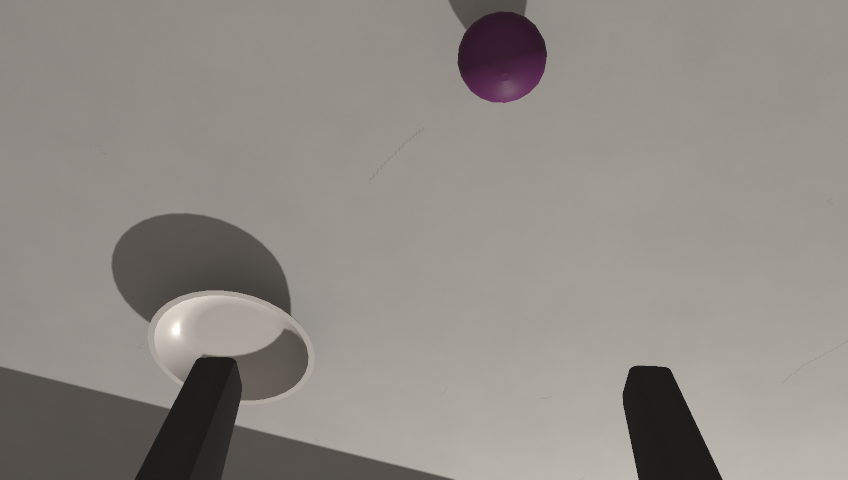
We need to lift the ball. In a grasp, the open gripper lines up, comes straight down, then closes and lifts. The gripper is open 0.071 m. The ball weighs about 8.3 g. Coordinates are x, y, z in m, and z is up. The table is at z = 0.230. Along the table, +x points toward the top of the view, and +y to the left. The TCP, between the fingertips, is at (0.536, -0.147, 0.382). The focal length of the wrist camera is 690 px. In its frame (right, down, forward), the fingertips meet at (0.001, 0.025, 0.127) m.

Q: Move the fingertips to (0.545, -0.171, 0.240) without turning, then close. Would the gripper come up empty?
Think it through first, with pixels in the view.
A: Open fingertips: (403, 34) and (613, 36)
Their height above the table: 0.010 m
Way in: clear.
The fingers overlap it by 0.020 m from their tips.
Width at the pads: 0.029 m
Once gripped, the pads press on it head-on.
Weight: about 8.3 g
Center of mass: (501, 57), 0.006 m horizontally from the middle of where it's gripped
The pads can hold that.
Answer: No.
